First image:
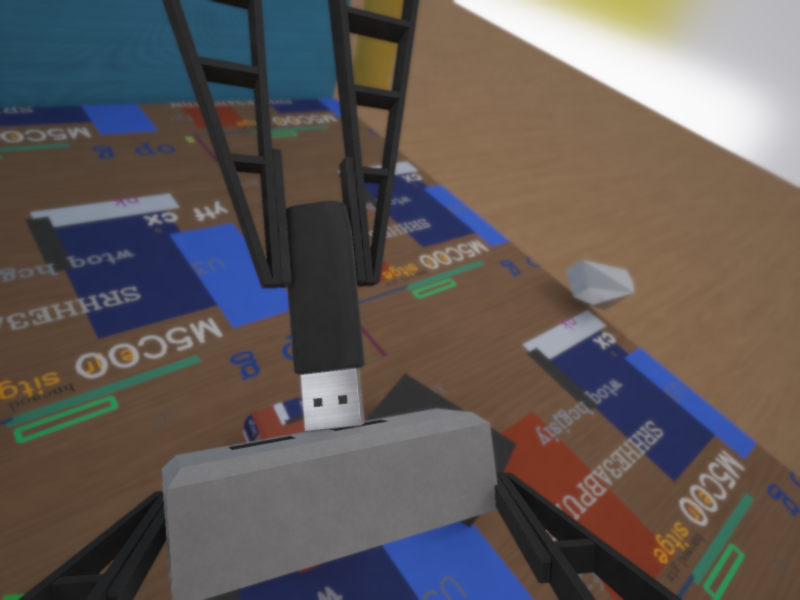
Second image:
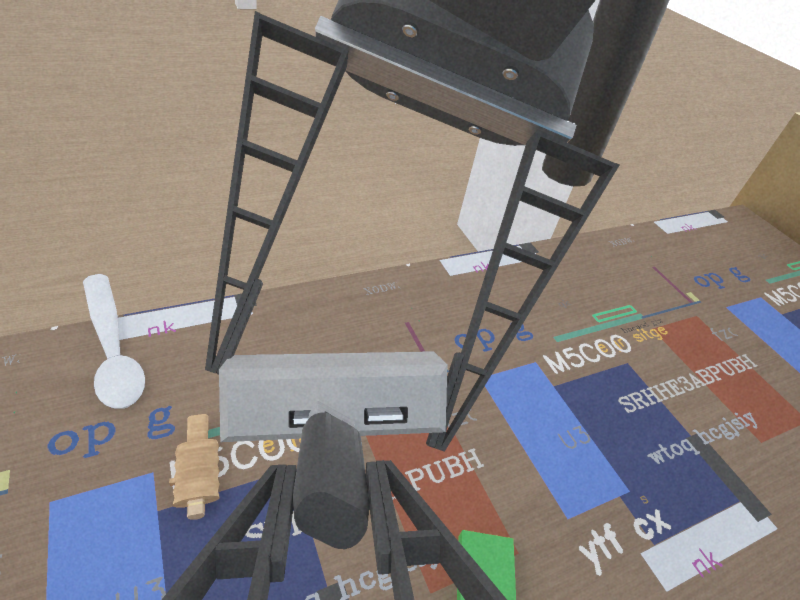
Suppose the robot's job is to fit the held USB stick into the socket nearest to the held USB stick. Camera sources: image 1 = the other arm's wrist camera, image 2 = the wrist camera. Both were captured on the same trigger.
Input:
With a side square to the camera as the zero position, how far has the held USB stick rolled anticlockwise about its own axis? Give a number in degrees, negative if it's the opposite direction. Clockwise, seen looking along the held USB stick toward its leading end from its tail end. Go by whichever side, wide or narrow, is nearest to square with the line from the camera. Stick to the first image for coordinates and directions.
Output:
-12.9
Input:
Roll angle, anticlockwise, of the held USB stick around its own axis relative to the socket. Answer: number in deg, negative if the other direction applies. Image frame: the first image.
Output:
-31.6
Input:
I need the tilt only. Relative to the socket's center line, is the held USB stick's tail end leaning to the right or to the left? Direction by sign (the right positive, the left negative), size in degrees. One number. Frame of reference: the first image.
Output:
0.2
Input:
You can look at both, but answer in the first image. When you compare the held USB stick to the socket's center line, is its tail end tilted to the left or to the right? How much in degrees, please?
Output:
Right, 0.2°
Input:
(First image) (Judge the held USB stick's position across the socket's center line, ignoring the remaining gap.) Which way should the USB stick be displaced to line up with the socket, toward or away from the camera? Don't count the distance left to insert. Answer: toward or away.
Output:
away
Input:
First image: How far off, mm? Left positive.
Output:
5 mm
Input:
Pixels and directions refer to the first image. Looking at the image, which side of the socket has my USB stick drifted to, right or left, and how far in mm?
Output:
Left, 5 mm
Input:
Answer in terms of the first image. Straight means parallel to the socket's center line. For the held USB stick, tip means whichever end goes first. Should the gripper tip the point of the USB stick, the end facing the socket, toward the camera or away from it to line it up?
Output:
Away from it
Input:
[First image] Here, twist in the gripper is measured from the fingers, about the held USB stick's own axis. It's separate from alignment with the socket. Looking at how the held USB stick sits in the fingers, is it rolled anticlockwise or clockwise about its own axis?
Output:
Clockwise
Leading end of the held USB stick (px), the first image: (335, 428)
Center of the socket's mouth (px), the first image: (359, 425)
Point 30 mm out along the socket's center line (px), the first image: (345, 288)
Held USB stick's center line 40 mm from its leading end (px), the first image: (318, 245)
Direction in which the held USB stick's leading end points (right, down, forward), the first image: [0.11, 0.98, -0.16]
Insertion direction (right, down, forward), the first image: [0.11, 0.99, -0.10]
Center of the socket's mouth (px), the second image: (311, 418)
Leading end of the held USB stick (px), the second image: (331, 417)
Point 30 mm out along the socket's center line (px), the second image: (309, 465)
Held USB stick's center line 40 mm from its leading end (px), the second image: (331, 496)
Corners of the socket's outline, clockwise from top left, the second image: (288, 410), (334, 409), (334, 426), (288, 428)
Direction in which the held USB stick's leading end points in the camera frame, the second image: [-0.14, -0.16, 0.98]
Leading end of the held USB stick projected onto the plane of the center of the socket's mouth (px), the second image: (331, 416)
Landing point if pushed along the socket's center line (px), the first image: (335, 429)
